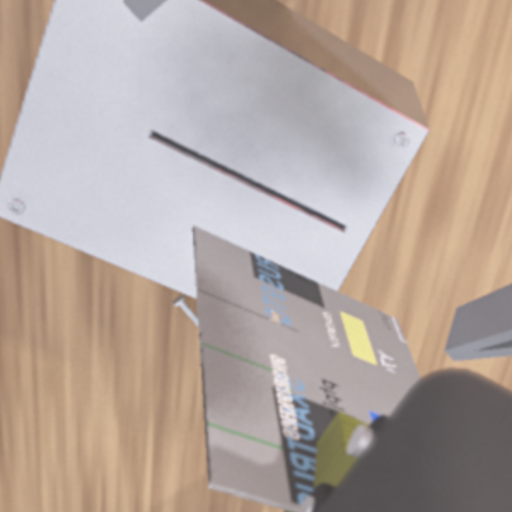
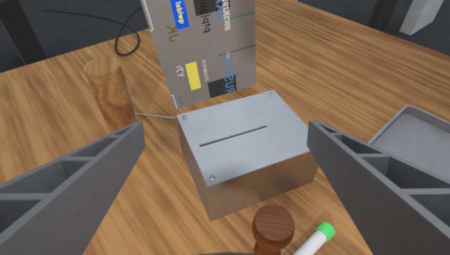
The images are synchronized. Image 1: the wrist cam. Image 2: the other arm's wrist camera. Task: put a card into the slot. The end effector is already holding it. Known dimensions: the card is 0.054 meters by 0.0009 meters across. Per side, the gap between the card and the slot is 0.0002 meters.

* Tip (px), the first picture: (302, 276)
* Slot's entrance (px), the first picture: (253, 184)
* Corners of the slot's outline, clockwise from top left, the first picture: (156, 134), (342, 225), (340, 229), (155, 138)
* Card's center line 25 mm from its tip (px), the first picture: (316, 332)
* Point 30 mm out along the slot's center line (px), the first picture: (248, 232)
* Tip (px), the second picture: (216, 96)
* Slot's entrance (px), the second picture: (234, 135)
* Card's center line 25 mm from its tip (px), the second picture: (211, 62)
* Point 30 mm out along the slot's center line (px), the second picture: (235, 103)
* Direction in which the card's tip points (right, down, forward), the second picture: [0.08, 0.67, 0.74]
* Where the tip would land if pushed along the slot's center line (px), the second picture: (217, 140)
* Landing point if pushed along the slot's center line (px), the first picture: (301, 207)
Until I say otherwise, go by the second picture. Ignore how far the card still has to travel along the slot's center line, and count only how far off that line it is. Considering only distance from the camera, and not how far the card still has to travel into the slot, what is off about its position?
It is too close to the camera
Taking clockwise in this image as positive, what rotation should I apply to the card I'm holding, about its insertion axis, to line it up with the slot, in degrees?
-3°
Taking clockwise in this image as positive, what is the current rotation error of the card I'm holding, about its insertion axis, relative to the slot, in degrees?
+3°
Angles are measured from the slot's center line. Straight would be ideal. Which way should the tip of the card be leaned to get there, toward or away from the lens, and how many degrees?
Toward the lens, 4°
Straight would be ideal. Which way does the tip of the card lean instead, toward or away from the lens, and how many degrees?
Away from the lens, 4°
